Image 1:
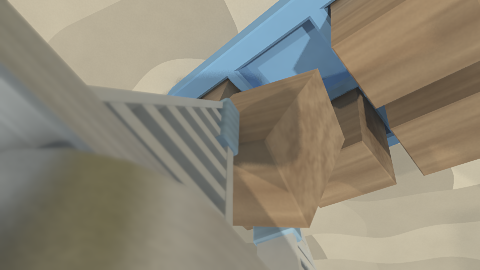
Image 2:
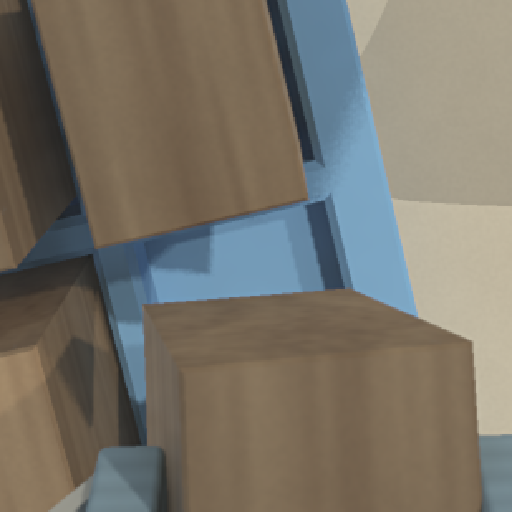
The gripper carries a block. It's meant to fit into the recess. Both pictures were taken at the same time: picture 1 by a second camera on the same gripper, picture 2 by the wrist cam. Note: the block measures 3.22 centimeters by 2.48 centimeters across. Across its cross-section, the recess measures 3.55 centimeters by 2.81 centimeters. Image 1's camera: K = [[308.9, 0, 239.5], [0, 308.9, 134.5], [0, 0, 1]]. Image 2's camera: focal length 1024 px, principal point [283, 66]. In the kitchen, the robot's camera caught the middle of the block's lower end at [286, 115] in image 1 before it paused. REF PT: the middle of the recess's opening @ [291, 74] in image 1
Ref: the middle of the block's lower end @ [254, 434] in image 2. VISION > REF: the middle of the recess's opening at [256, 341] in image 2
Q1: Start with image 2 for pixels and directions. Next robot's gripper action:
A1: Swing the block's rear end 11 degrees left and 12 degrees to the far side, pivoting on its leading end. Twist it 12 degrees counterclockwise, as seen from its rear end. Then push it straight in.
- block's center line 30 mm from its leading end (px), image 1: [247, 169]
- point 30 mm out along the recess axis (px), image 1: [284, 120]
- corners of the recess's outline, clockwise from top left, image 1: [237, 72], [309, 20], [350, 77], [278, 117]
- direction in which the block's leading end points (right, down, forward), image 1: [0.46, -0.53, 0.72]
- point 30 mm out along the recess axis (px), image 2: [253, 437]
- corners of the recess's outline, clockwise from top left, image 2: [131, 246], [324, 202], [379, 434], [190, 477]
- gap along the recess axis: 28 mm
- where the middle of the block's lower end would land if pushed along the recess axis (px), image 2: [257, 346]
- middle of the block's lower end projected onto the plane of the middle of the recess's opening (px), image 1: [293, 74]
